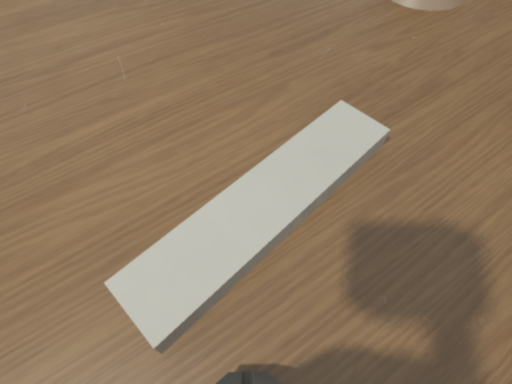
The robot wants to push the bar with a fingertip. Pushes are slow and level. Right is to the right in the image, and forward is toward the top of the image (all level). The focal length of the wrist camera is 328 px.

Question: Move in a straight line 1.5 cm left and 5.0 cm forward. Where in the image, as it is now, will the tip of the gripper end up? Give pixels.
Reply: (213, 234)

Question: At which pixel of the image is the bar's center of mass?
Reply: (269, 201)

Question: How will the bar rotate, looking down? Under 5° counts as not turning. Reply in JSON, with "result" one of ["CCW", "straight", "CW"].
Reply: {"result": "CW"}

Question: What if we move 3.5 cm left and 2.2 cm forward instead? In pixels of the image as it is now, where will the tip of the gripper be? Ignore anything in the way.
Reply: (148, 306)
